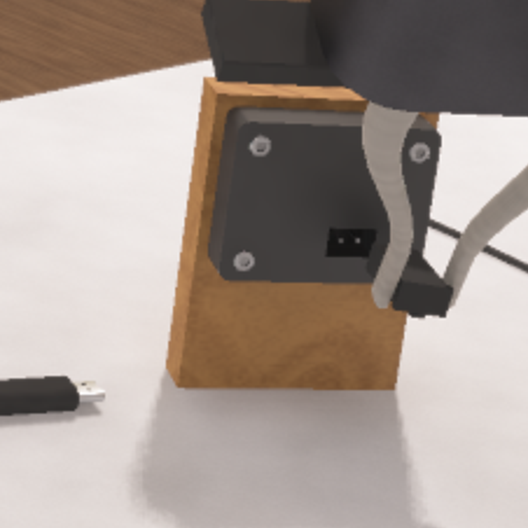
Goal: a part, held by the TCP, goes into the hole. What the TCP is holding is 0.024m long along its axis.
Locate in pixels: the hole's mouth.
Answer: x=351, y=243
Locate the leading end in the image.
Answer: x=391, y=258
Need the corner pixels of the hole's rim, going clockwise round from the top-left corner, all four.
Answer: x=329, y=228, x=377, y=229, x=372, y=257, x=325, y=256
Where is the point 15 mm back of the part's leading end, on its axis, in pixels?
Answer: x=411, y=283
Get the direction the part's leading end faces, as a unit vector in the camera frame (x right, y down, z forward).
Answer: [-0.30, -0.32, 0.90]
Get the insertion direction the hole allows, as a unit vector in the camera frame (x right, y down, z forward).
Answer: [-0.30, -0.32, 0.90]
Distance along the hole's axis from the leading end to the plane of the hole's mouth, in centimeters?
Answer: 0.9 cm
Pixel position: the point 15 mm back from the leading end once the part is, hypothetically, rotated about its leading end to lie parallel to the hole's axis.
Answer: x=411, y=283
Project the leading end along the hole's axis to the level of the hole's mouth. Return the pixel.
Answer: x=379, y=244
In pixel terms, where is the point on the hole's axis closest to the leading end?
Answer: x=362, y=257
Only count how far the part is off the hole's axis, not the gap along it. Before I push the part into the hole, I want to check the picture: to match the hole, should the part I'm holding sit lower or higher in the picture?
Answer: higher
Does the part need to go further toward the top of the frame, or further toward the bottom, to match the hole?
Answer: Further toward the top
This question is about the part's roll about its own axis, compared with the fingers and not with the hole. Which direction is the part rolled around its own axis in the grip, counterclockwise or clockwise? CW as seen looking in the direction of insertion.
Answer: Clockwise
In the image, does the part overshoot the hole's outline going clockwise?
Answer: Yes.
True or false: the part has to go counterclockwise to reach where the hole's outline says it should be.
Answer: True.
